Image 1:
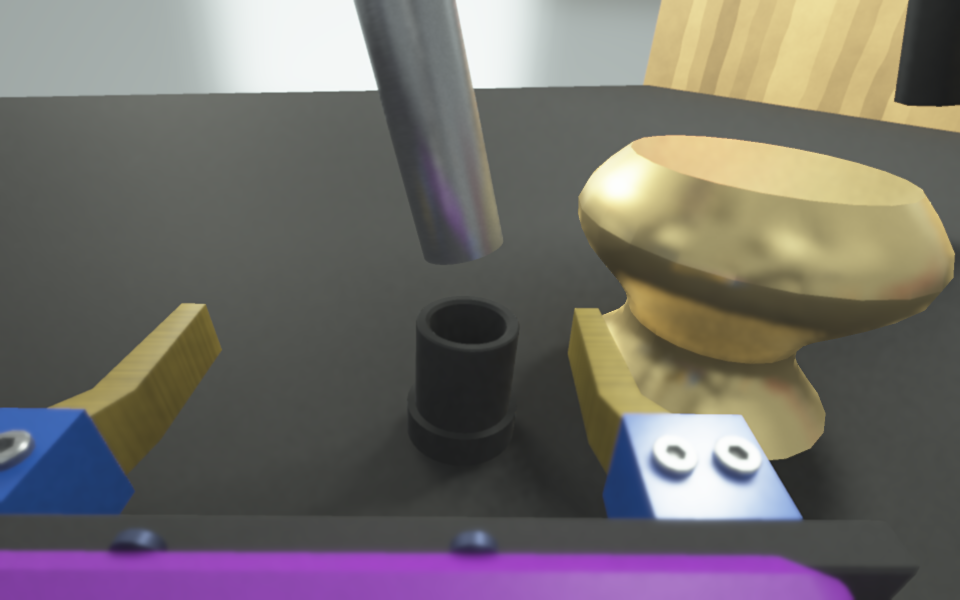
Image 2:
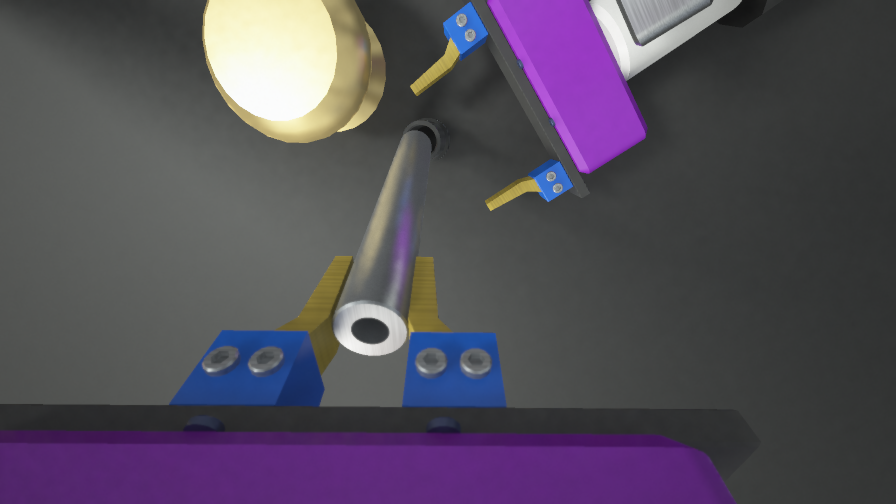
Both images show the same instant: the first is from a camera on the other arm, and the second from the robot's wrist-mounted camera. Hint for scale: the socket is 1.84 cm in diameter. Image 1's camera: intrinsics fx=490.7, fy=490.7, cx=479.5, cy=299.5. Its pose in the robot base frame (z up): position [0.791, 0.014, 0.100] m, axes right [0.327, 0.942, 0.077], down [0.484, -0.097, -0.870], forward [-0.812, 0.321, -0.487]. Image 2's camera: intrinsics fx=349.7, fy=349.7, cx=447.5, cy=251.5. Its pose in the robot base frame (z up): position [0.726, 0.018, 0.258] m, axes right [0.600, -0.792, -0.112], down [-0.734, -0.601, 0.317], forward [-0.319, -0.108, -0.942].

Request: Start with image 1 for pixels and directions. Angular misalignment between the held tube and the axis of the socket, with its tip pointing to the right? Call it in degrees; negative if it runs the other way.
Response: 16
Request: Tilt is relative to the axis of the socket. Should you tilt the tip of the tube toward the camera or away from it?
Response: away
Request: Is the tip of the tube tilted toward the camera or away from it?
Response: toward
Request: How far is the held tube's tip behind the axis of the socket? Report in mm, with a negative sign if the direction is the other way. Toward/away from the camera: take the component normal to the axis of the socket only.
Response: 1
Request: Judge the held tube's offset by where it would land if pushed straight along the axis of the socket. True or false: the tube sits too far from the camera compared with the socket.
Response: True
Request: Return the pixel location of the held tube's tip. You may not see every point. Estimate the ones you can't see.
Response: (463, 247)
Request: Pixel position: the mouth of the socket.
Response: (468, 320)
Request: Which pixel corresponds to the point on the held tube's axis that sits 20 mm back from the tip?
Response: (441, 156)
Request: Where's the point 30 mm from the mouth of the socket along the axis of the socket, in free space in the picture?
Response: (477, 196)
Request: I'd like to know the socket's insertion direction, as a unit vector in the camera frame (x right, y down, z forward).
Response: [-0.08, 0.87, 0.49]
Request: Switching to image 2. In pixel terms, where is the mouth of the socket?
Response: (421, 141)
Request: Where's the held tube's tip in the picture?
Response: (415, 146)
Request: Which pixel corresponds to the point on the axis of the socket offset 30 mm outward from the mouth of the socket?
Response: (410, 142)
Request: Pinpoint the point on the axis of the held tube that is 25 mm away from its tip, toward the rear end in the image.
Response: (411, 161)
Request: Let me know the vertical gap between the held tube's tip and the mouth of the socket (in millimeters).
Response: 18
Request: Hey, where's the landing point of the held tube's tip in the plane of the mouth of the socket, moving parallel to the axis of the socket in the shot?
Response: (421, 145)
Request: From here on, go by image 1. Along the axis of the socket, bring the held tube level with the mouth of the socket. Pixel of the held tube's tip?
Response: (459, 316)
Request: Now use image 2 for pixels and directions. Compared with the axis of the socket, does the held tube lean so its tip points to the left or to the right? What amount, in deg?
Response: 6 degrees left
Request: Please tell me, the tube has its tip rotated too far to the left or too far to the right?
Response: Too far to the left.
